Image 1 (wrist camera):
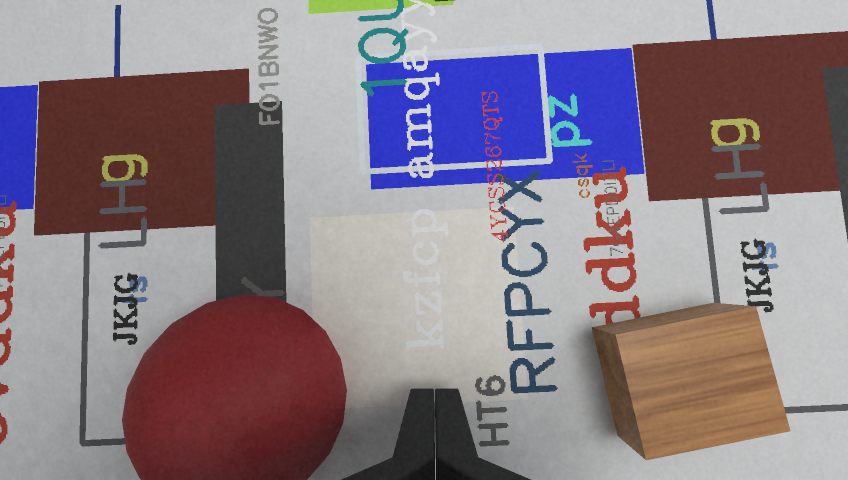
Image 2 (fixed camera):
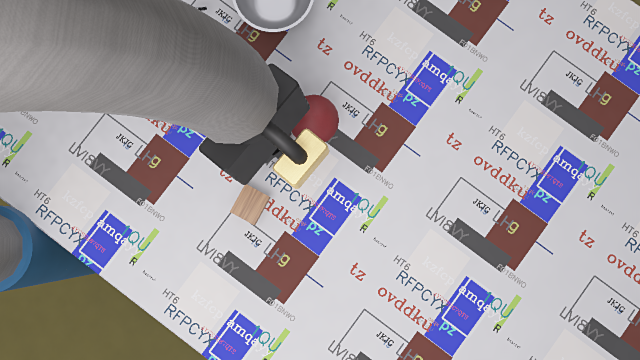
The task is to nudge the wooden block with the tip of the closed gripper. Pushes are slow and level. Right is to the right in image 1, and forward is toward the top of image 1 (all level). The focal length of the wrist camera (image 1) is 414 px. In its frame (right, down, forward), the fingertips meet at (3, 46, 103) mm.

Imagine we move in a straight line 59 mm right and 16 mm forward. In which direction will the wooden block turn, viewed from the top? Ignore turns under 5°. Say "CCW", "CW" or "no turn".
CW
